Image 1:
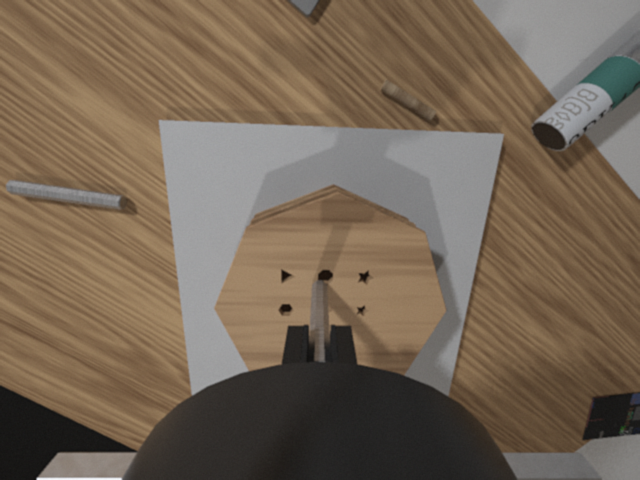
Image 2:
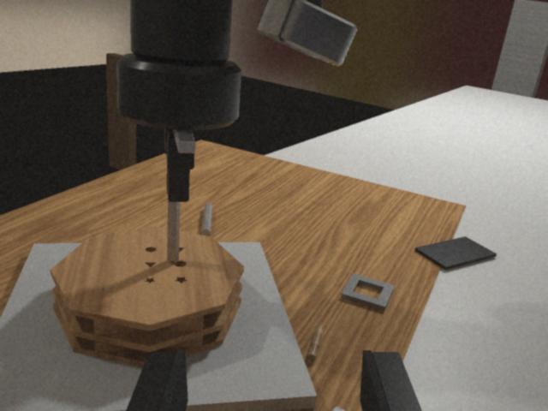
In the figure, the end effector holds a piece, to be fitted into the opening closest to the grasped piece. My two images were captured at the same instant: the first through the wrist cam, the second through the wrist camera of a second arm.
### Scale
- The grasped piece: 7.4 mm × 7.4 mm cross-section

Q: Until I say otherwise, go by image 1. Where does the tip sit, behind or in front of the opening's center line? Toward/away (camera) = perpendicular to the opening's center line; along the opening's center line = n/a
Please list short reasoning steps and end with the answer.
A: Image 1: tip at (319, 287), opening at (325, 277)
Image 2: tip at (172, 259), opening at (180, 263)
Let g be the gap along the axis, d the offset away from image 1's camera, and s the offset to the right in image 1
s ≈ -3.6 mm
In image 1 it looks 4.3 mm out along the axis: 0.43 g + 0.9 d + 0.03 s = 4.3
In image 2 it looks 2.9 mm out along the axis: 0.86 g - 0.1 d - 0.49 s = 2.9
Solving: g = 1.8 mm, d = 4.0 mm
So: behind

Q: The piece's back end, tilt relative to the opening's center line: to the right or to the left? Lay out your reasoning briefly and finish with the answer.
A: Tip at (319, 287)
50 mm back along its center line: (319, 356)
If it were straight, that would be at (325, 356)
The difference has a component of 6.2 px to the left
At about 3.02 px/mm, that's 6.2 / 3.02 = 2.1 mm
Its back end leans asin(2.1 / 50) = 2° that way, so its tip points to the right
So: left

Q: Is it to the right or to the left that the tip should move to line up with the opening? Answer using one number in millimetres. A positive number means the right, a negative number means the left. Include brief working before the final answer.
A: Tip at (319, 287), opening at (325, 277)
Gap along the axis ≈ 1.8 mm
Pushed straight in, it lands at (319, 285)
Its miss has a component of 7.4 px to the left
Scale that way ≈ 2.03 px/mm
Offset = 7.4 / 2.03 = 3.6 mm
So: 3.6
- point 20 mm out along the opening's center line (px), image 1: (328, 297)
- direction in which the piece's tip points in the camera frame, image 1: [0.00, -0.31, 0.95]
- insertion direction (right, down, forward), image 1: [-0.04, -0.31, 0.95]
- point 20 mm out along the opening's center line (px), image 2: (180, 236)
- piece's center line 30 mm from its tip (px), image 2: (173, 216)
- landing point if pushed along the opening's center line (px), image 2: (172, 261)
